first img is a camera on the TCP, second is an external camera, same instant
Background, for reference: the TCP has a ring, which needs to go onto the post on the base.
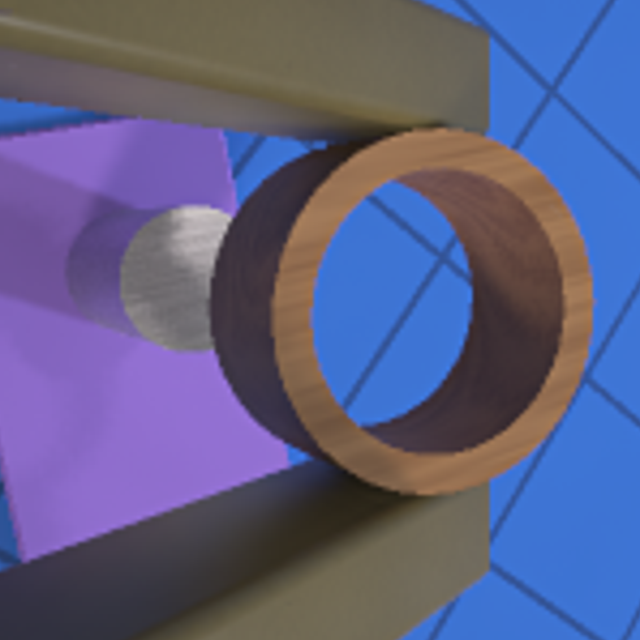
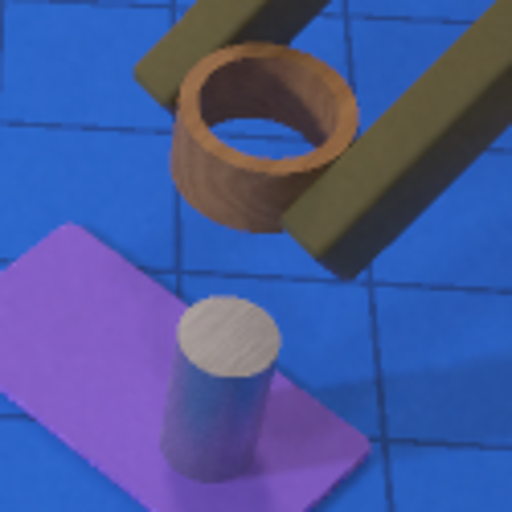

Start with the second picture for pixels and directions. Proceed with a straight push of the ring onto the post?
Yes. It's lined up and straight, so push it straight on.
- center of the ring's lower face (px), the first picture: (363, 300)
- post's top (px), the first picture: (194, 279)
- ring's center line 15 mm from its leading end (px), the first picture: (424, 308)
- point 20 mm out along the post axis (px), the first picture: (234, 285)
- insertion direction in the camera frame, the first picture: [-0.49, 0.00, 0.87]
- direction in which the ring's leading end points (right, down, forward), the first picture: [-0.50, 0.00, 0.87]
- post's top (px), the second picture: (228, 336)
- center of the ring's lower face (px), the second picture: (256, 168)
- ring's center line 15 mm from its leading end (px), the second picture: (265, 121)
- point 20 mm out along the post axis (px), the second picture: (239, 283)
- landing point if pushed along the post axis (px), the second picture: (222, 339)
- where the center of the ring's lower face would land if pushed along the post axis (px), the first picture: (205, 279)
